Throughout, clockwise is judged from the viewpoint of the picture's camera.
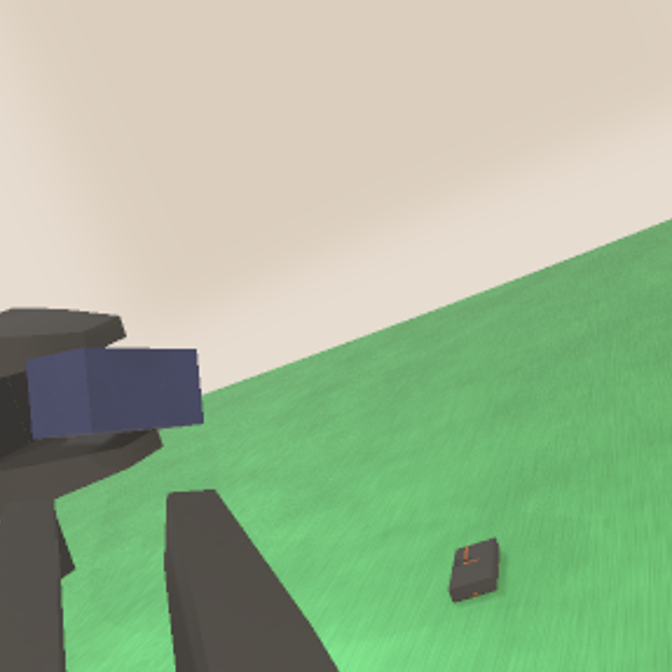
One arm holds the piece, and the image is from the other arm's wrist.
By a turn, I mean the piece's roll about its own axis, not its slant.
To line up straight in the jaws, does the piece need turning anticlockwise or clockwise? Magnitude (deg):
Anticlockwise, 18.3°
